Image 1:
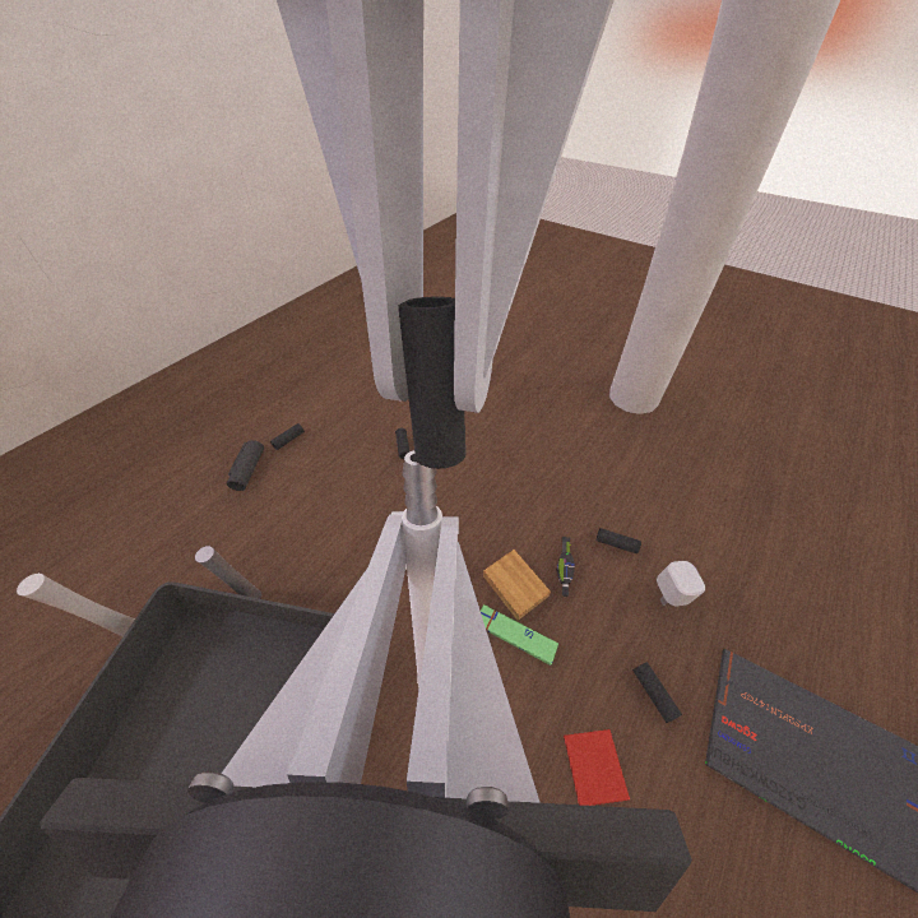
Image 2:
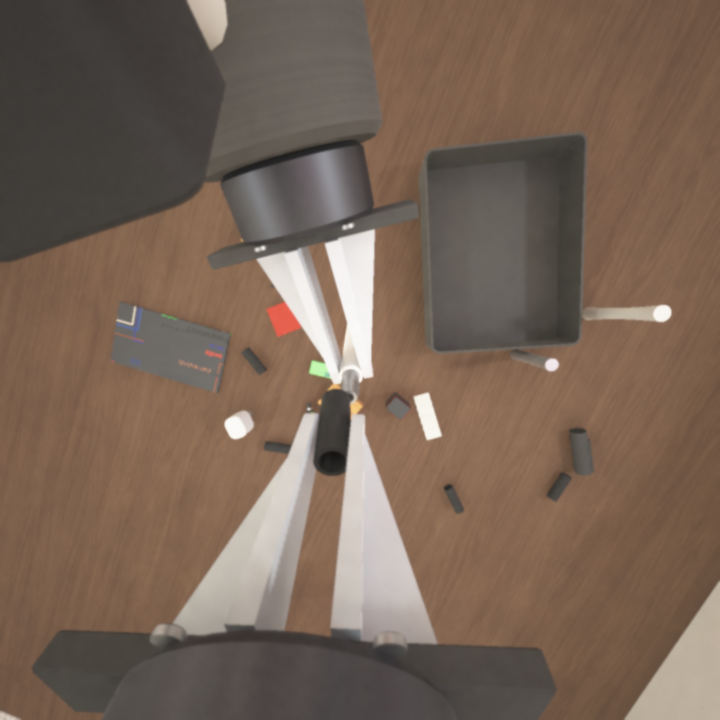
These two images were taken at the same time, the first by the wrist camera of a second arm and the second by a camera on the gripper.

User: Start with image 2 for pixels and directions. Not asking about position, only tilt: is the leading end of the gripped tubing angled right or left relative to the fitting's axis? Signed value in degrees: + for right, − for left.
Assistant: -3
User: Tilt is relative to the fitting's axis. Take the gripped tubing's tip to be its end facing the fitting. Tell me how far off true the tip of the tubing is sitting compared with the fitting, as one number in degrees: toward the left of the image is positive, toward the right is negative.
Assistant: 3°
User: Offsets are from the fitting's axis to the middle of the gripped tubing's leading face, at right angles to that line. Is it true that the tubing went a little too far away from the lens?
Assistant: Yes
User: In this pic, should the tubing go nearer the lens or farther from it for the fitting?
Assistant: Nearer
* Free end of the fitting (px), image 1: [418, 457]
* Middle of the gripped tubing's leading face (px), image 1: [440, 455]
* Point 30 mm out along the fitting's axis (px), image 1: [411, 346]
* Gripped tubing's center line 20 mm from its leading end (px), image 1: [435, 383]
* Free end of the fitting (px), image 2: [349, 397]
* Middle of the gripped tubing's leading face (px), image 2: [335, 400]
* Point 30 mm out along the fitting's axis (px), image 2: [345, 440]
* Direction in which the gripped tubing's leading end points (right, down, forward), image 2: [-0.04, -0.44, 0.90]
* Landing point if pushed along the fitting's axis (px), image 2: [336, 399]
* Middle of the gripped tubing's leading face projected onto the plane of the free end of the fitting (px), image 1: [440, 459]
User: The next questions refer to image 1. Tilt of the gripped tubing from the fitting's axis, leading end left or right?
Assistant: Right
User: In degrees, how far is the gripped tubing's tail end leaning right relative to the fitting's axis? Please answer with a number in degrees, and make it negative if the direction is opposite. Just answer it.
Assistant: -2
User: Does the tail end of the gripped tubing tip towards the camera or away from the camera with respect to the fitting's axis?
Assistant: Away
